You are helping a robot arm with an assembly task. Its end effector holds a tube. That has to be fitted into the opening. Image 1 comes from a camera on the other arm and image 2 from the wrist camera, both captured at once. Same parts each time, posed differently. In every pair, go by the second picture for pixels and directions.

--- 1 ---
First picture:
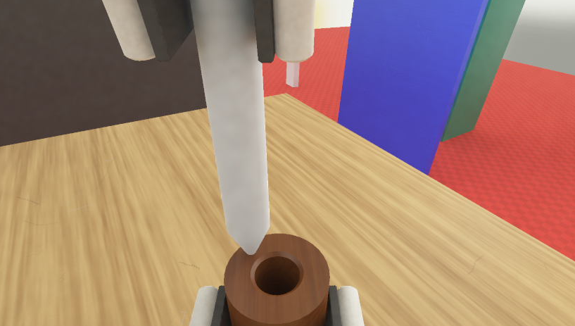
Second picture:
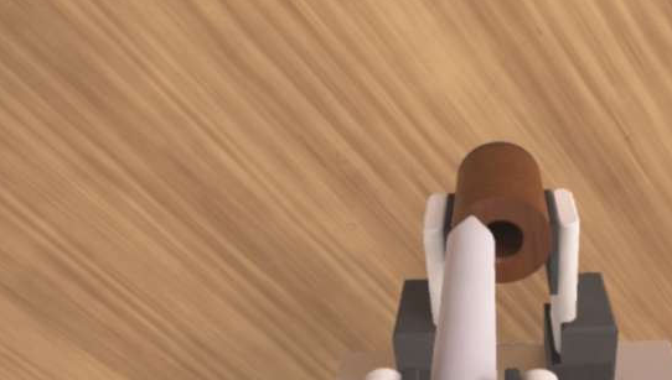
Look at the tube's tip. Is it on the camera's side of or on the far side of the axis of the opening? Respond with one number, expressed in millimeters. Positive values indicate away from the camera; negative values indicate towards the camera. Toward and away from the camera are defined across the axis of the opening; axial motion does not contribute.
-6.0
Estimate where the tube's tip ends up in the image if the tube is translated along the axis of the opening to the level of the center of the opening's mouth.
(471, 220)

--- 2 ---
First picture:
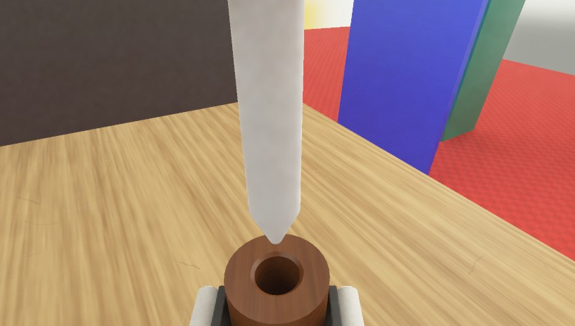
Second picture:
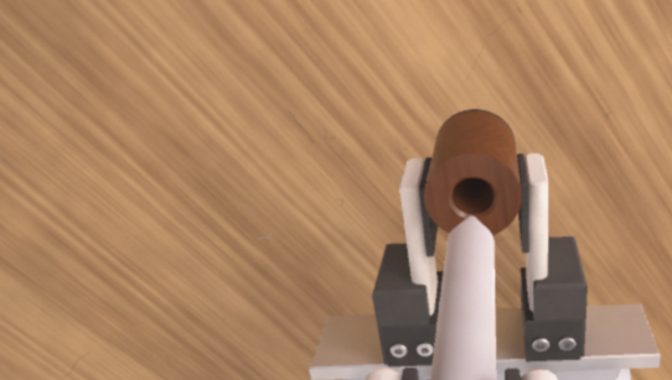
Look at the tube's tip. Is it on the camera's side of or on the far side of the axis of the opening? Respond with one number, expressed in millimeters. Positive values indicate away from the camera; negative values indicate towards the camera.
0.0
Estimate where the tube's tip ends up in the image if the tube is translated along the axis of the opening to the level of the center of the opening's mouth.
(472, 198)
